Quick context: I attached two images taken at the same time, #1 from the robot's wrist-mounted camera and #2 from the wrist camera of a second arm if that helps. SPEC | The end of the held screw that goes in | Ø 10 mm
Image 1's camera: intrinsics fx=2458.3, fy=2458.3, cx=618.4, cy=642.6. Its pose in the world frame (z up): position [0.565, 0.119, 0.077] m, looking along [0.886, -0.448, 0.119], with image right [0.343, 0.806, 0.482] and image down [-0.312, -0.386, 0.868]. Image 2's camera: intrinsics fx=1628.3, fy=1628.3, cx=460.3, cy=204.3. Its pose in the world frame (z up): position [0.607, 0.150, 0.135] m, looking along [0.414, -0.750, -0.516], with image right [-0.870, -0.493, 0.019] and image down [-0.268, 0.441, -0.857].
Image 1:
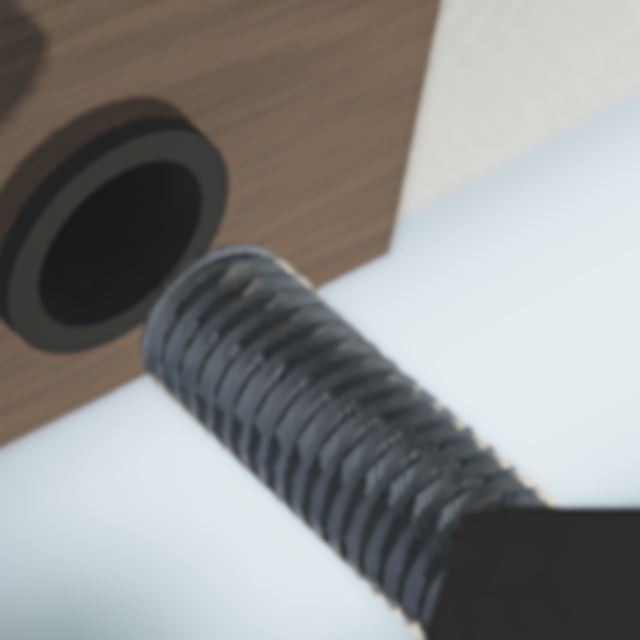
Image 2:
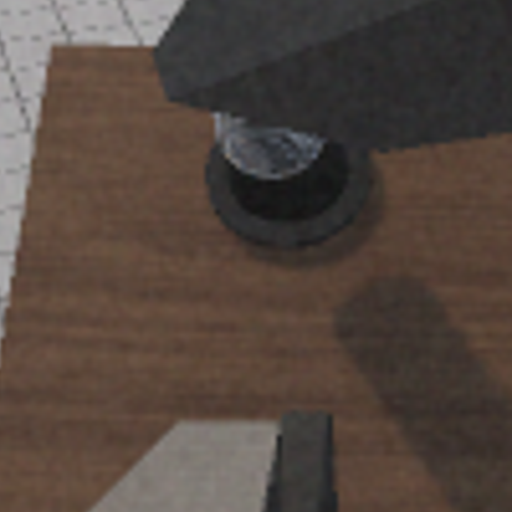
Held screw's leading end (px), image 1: (211, 316)

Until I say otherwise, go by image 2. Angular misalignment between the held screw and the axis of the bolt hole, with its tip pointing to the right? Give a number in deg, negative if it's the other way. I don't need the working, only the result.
-3
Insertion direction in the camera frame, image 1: [-0.69, -0.65, 0.32]
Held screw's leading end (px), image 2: (272, 128)
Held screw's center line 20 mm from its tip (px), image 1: (436, 522)

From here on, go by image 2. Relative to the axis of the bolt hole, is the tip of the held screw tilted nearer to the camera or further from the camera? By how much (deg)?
Further, 10 degrees

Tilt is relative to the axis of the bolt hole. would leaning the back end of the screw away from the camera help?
yes
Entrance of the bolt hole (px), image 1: (121, 245)
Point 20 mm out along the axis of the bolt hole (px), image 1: (358, 471)
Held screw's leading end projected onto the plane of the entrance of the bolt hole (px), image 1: (134, 243)

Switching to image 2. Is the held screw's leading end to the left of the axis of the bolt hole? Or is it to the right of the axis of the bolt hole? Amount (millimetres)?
Left, 0.8 mm

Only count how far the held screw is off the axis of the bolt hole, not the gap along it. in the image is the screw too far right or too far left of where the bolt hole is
too far left
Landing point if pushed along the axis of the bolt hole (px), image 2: (279, 166)
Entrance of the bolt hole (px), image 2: (288, 168)

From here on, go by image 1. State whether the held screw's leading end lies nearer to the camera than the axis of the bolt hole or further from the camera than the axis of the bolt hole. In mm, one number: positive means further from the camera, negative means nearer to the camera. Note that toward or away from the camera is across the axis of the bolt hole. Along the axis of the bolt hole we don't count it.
0.7
